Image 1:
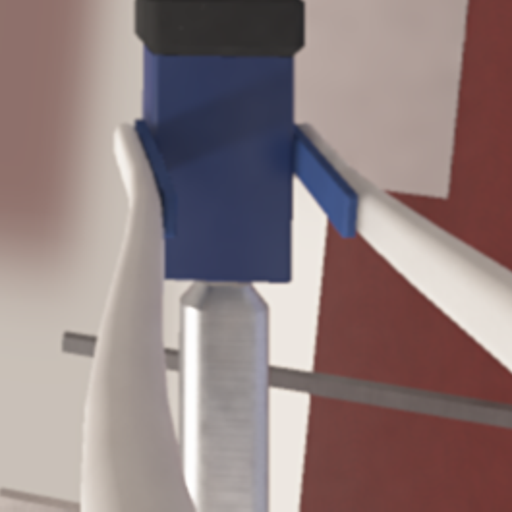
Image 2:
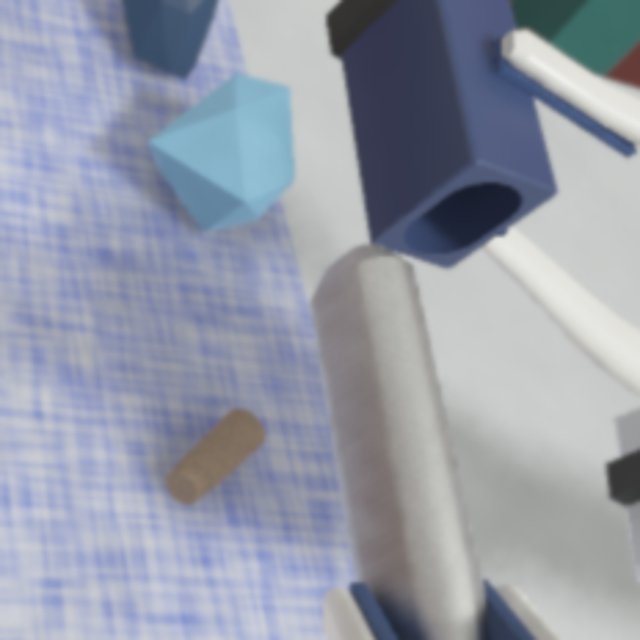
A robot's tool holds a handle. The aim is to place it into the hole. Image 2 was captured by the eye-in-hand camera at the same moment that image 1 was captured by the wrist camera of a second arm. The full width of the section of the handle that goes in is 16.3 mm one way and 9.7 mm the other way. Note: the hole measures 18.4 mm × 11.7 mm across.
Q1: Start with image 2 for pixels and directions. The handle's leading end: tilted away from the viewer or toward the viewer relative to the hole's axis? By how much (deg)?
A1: toward, 2 degrees
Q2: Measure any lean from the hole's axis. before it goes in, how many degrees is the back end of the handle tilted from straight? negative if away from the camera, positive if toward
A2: -2°
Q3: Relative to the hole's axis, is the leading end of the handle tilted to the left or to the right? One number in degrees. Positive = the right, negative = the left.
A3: -2
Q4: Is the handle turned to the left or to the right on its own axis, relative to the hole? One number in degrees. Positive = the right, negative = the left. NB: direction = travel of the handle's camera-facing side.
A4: 0
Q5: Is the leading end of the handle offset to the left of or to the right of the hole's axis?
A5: left
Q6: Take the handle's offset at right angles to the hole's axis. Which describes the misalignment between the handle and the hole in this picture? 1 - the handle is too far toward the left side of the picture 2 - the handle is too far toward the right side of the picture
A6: 1
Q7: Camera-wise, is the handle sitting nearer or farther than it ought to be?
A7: nearer
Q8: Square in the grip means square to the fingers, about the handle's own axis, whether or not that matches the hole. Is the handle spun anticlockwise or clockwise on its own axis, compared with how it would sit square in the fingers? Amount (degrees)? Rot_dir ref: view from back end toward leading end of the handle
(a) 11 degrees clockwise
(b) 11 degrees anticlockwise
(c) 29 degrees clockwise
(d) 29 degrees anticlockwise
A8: c
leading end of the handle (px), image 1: (223, 280)
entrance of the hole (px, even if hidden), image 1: (212, 264)
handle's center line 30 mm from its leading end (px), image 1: (223, 445)
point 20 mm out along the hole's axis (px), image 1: (211, 382)
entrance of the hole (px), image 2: (461, 219)
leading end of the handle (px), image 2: (356, 262)
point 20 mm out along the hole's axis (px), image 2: (487, 343)
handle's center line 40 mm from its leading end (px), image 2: (411, 550)
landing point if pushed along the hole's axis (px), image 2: (348, 208)
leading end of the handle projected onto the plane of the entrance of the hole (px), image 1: (224, 232)
